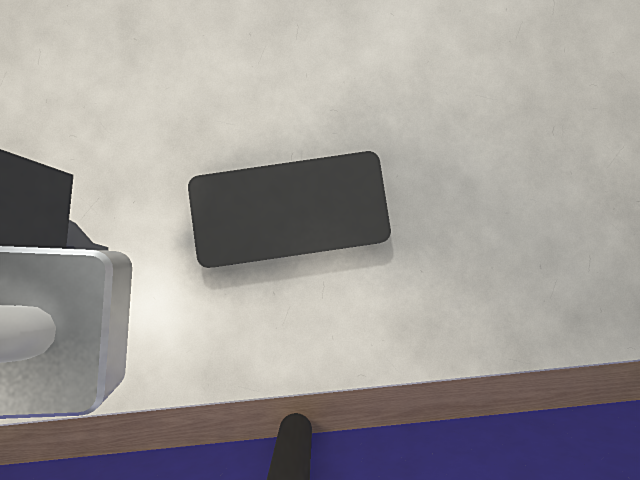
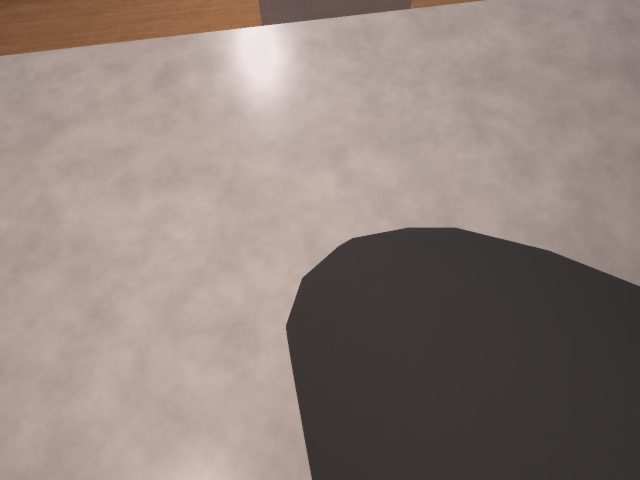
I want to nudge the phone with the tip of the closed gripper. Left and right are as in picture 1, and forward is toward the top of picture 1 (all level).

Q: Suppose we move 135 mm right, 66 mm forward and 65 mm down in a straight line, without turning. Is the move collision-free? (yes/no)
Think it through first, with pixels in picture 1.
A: Path of the gripper's tip: [89, 258] to [305, 178]
Height above the table: 81 mm to 16 mm
Nothing is in the way.
Answer: yes
